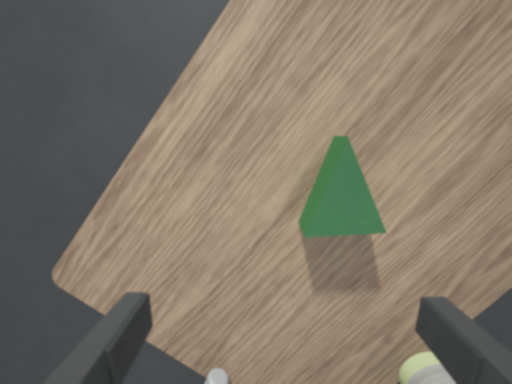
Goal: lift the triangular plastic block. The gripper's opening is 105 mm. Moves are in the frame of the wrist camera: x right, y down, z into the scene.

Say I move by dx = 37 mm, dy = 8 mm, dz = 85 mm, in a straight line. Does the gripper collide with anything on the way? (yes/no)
no
